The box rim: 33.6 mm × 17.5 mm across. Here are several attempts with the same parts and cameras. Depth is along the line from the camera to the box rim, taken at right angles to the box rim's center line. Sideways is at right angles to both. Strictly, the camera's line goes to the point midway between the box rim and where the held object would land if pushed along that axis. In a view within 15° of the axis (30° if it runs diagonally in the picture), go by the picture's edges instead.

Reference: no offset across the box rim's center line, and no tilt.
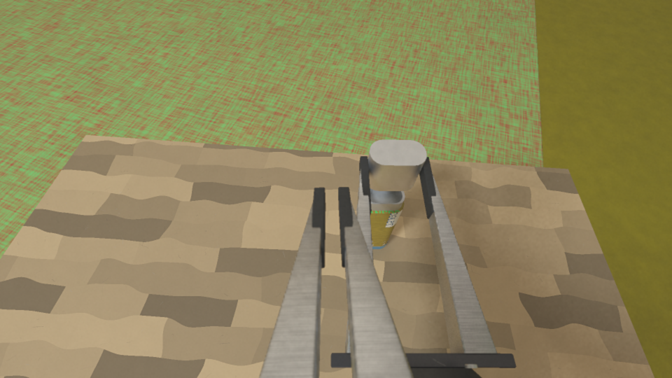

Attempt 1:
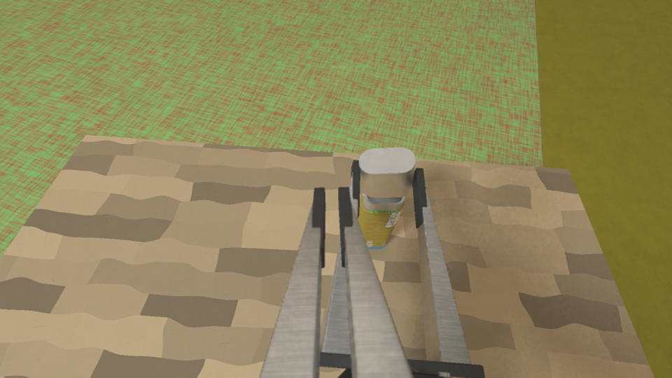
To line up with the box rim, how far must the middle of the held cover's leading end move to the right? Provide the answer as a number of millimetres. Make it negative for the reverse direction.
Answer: +0.2
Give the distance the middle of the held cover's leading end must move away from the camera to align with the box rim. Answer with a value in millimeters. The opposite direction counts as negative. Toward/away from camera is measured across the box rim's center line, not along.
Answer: +2.6

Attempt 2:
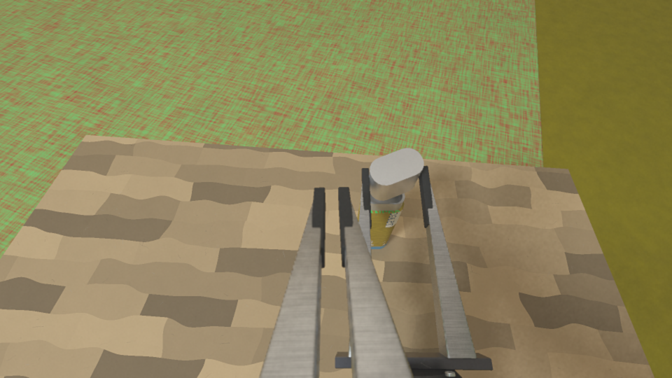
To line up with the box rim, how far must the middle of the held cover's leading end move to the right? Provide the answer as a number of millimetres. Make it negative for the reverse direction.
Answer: -2.8
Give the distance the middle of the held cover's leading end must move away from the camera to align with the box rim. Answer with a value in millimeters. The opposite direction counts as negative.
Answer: -2.8

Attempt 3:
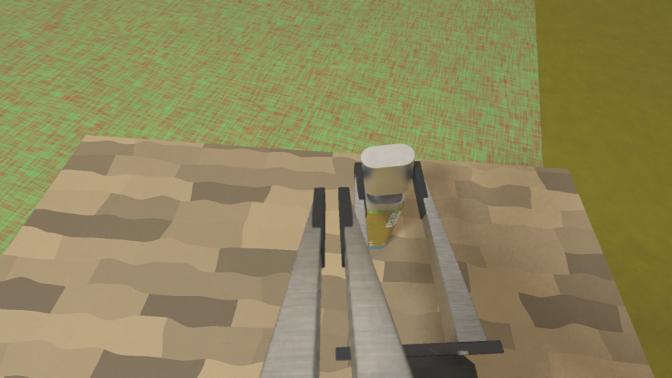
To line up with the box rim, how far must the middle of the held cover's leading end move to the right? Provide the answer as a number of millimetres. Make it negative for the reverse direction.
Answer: +1.0
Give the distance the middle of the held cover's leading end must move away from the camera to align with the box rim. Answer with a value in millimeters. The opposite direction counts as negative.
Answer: -2.3
